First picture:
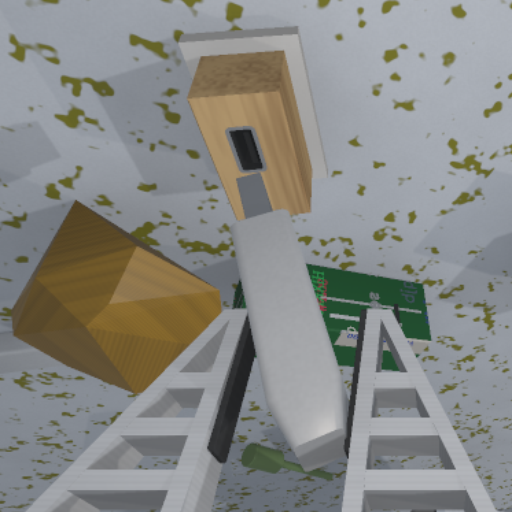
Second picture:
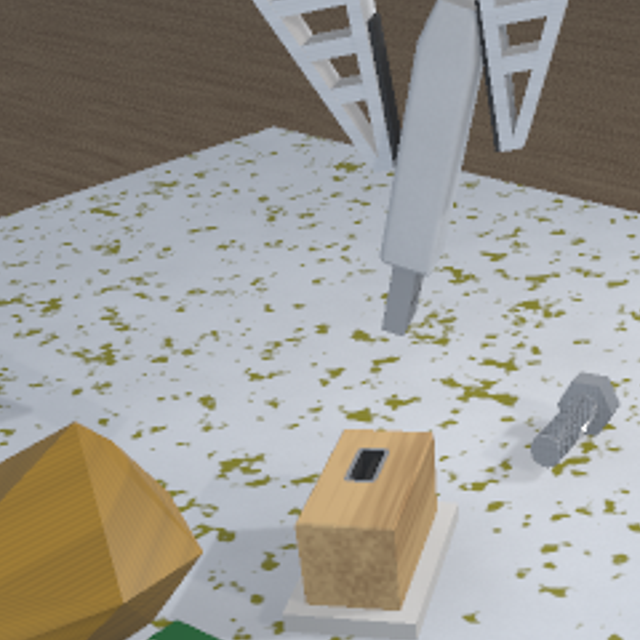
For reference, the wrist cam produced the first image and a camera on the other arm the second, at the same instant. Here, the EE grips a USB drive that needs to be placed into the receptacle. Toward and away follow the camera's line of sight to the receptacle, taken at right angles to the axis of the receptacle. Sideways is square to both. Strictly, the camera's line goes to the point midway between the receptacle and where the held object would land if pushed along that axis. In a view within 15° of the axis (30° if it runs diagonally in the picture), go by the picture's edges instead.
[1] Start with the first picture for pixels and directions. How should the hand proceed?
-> Swing the USB drive's rear end 14.2° left and 5.6° away from the camera, pivoting on its tip. Move the USB drive 3.3 mm left and 10.2 mm away from the camera. Then slide it straight in.
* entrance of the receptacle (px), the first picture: (246, 150)
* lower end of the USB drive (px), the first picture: (255, 196)
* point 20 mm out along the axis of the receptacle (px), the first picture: (236, 210)
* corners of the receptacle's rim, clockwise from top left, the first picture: (228, 130), (250, 128), (263, 168), (243, 170)
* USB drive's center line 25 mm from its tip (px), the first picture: (282, 295)
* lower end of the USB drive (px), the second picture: (399, 321)
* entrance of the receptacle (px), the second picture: (367, 464)
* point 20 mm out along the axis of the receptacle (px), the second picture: (358, 366)
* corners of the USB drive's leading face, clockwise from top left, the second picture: (394, 305), (416, 312), (403, 337), (381, 330)
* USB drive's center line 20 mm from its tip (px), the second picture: (420, 210)
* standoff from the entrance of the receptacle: 25.2 mm
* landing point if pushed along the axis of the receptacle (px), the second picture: (407, 446)
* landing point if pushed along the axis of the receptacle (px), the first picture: (266, 119)
